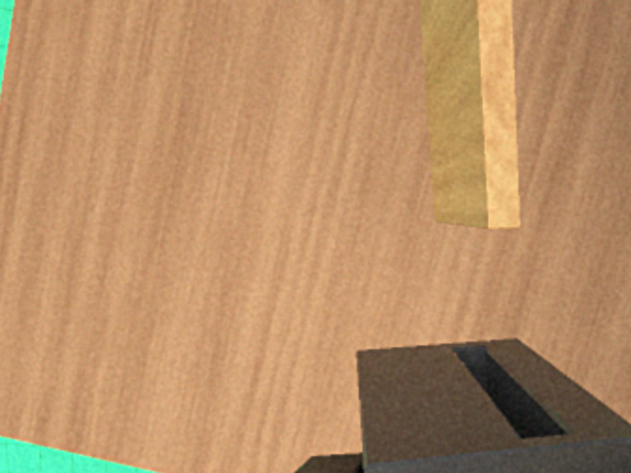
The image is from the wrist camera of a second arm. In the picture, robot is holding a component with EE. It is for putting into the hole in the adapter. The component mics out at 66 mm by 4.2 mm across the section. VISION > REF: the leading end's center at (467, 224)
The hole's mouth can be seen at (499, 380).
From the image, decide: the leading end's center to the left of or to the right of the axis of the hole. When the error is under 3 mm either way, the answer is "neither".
left
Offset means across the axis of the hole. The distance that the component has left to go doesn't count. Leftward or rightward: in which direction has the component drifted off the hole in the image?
Leftward
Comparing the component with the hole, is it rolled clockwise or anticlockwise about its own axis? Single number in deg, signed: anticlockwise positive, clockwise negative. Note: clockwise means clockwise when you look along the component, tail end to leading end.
0
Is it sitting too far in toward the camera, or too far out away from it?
Too far out away from it
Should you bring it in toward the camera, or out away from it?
In toward the camera
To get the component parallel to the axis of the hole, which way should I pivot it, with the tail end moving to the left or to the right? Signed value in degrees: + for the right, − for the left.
0
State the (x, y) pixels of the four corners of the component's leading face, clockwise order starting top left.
(434, 221), (454, 220), (520, 228), (488, 229)
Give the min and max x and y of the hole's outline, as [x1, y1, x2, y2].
[454, 345, 571, 437]
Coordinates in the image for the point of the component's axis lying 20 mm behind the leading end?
(460, 97)
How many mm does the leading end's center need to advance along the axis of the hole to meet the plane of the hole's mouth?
25 mm
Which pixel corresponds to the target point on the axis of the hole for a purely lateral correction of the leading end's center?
(491, 224)
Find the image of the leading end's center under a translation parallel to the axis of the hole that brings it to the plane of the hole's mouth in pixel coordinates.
(475, 369)
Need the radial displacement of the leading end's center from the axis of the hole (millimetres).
11
